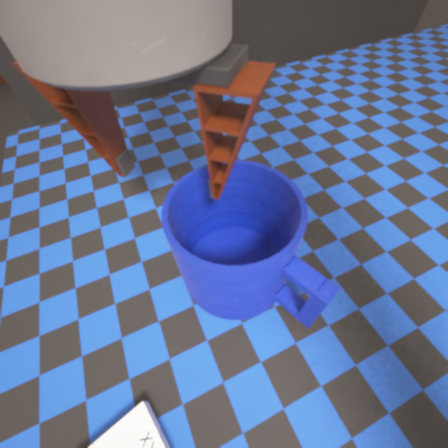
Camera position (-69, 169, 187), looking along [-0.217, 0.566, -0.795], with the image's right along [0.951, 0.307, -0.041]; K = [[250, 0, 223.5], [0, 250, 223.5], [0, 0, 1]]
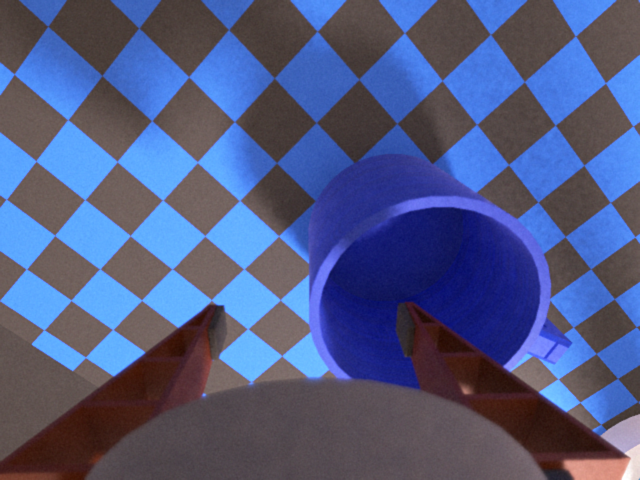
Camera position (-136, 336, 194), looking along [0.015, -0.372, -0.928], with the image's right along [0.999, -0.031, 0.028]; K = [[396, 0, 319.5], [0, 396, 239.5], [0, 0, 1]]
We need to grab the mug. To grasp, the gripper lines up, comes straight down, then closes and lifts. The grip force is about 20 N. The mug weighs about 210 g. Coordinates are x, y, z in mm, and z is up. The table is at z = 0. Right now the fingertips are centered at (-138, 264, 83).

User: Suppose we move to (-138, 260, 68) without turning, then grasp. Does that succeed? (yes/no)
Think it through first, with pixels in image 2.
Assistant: Open fingertips: (236, 307) and (388, 305)
Their height above the table: 68 mm
Way in: clear.
The fingers overlap it by 9 mm from their tips.
Width at the pads: 3 mm
Once gripped, the pads press on it head-on.
Weight: about 210 g
Center of mass: (411, 263), 45 mm horizontally from the middle of where it's gripped
The pads can hold that.
Answer: yes

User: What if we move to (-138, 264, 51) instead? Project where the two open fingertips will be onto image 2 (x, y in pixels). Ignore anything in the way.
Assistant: (241, 274) and (380, 273)

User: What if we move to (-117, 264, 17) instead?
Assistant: (295, 241) and (411, 240)

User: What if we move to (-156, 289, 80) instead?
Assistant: (159, 247) and (340, 245)

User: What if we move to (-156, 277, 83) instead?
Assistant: (164, 287) and (342, 285)
